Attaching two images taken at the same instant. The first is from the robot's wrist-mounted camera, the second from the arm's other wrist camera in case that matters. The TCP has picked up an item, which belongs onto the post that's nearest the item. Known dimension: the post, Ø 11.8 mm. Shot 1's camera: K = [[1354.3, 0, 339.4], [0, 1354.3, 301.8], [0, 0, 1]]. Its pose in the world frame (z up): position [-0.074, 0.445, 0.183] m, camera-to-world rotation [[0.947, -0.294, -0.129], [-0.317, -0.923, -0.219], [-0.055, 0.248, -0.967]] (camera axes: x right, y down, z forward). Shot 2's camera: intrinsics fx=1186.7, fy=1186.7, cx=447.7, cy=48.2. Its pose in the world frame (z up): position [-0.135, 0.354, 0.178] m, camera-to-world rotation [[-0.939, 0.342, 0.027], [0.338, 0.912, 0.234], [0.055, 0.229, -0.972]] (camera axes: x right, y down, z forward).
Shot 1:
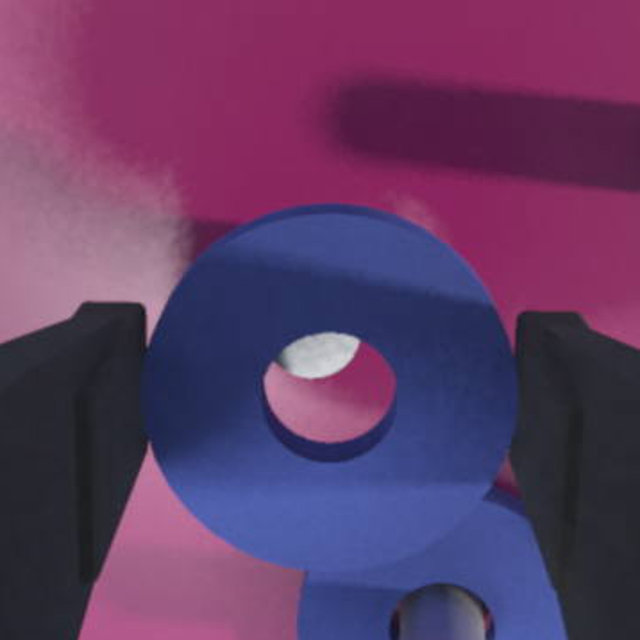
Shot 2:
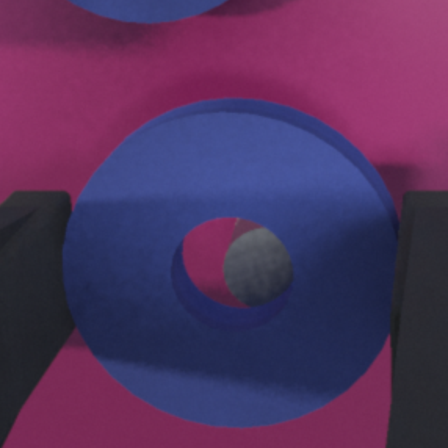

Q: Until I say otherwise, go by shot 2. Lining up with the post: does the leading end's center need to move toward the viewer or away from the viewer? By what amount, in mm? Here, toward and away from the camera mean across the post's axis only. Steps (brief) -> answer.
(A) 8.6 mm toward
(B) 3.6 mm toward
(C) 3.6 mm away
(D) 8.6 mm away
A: Shot 2: leading end at (241, 253), post at (268, 269)
Shot 1: leading end at (330, 380), post at (310, 329)
Let g be the gap along the axis, d the offset away from shot 2's camera, and s the offset to the right in shot 2
s ≈ -3.8 mm
In shot 2 it looks -1.3 mm out along the axis: 0.41 g + 0.91 d + 0.03 s = -1.3
In shot 1 it looks 4.9 mm out along the axis: 0.28 g - 0.96 d - 0.02 s = 4.9
Solving: g = 5.0 mm, d = -3.6 mm
So: C

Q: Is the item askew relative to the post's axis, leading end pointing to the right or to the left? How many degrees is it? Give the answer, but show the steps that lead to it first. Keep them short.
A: Leading end at (241, 253)
10 mm back along its center line: (227, 287)
If it were straight, that would be at (232, 286)
The difference has a component of 4.5 px to the left
At about 8.52 px/mm, that's 4.5 / 8.52 = 0.5 mm
Its rear end leans asin(0.5 / 10) = 3° that way, so its leading end points to the right
So: Right, 3 degrees

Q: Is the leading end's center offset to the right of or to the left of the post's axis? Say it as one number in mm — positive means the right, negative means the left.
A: -3.8
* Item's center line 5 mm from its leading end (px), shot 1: (329, 394)
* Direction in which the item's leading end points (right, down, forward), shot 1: [0.00, -0.25, 0.97]
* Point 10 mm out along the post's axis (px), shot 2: (260, 302)
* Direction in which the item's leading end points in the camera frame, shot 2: [0.00, -0.23, 0.97]
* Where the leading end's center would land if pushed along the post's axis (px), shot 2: (246, 238)
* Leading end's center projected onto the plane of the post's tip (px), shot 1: (332, 367)
